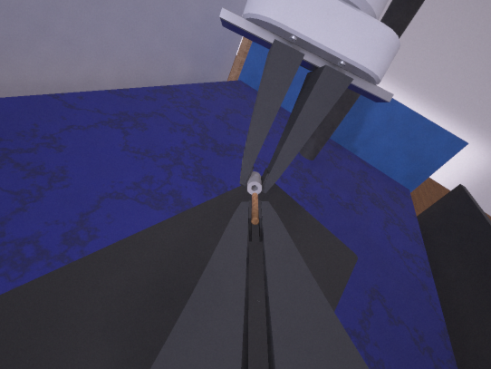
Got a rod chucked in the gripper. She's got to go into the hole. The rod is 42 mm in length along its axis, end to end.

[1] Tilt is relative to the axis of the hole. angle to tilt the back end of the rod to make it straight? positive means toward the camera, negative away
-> -6°
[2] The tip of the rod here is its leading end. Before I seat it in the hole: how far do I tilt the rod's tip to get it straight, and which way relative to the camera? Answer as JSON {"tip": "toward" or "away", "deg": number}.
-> {"tip": "toward", "deg": 6}
